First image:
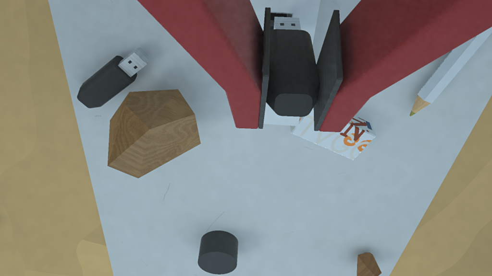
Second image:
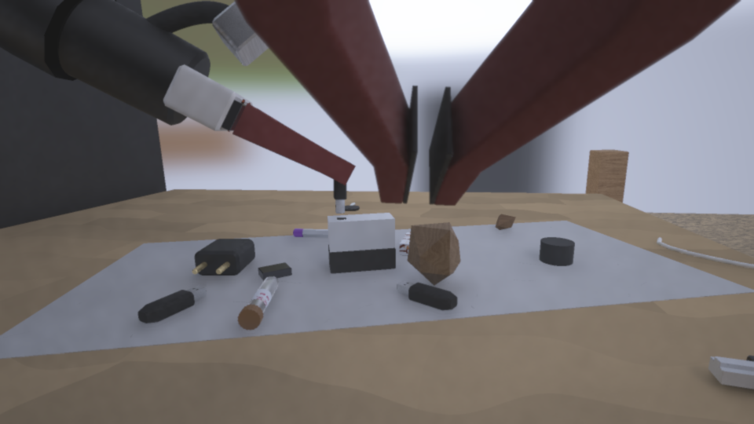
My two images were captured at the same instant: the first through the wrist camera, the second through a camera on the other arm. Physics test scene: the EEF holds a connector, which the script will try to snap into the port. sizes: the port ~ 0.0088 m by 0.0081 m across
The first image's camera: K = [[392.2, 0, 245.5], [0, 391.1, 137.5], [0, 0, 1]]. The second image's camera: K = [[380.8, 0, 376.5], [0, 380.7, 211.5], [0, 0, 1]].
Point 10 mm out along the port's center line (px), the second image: (341, 207)
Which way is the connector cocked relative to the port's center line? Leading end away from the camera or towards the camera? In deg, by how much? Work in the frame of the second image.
Towards, 0.2 degrees
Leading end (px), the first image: (285, 27)
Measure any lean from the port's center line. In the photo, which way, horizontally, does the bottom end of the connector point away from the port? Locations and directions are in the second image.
Left
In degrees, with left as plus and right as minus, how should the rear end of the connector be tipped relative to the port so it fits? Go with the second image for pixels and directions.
+2.1°
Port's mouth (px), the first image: (278, 24)
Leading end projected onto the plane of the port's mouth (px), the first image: (285, 21)
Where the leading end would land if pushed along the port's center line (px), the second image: (340, 218)
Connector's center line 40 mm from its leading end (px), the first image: (292, 96)
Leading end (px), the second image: (340, 212)
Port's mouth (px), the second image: (342, 218)
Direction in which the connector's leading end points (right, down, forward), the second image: [-0.02, 0.98, 0.21]
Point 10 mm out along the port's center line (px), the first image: (278, 37)
